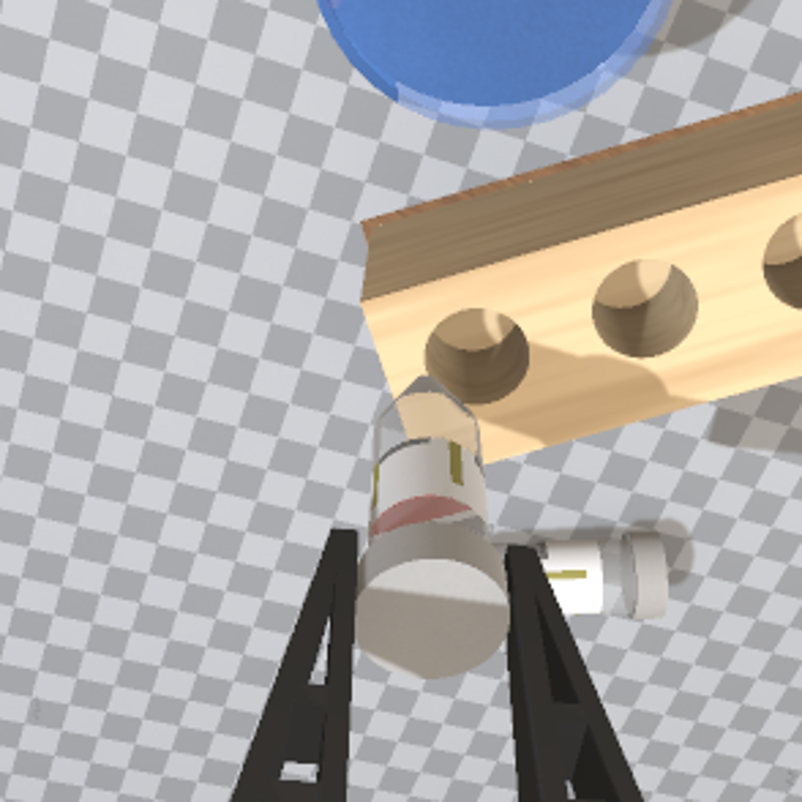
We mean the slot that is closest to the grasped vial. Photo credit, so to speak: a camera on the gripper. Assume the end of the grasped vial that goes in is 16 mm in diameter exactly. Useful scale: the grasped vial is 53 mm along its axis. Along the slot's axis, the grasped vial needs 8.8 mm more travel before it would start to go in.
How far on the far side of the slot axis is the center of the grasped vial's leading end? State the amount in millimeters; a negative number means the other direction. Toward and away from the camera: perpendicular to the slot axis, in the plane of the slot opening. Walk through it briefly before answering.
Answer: Tip at (425, 385), slot at (477, 357)
Gap along the axis ≈ 8.8 mm
Pushed straight in, it lands at (425, 362)
Its miss has a component of 3.2 px to the far side
Scale that way ≈ 5.46 px/mm
Offset = 3.2 / 5.46 = 0.6 mm
Answer: +0.6

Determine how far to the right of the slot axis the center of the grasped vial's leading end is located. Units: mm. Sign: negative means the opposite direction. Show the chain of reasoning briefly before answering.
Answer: Tip at (425, 385), slot at (477, 357)
Gap along the axis ≈ 8.8 mm
Pushed straight in, it lands at (425, 362)
Its miss has a component of 51.7 px left
Scale that way ≈ 5.96 px/mm
Offset = 51.7 / 5.96 = 8.7 mm
Answer: -8.7

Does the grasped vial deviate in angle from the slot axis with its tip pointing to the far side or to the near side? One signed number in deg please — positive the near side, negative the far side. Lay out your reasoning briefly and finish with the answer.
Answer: If it were straight, the grasped vial would be seen about 25° from end-on
It's seen about 33° from end-on
Its rear end leans 33 - 25 = 8° to the far side, so its tip points to the near side
Answer: +8
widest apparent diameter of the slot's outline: 106 px
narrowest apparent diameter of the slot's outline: 96 px
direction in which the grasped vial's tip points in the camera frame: [-0.05, -0.45, 0.89]
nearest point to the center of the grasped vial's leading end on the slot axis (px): (479, 379)
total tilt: 7 degrees
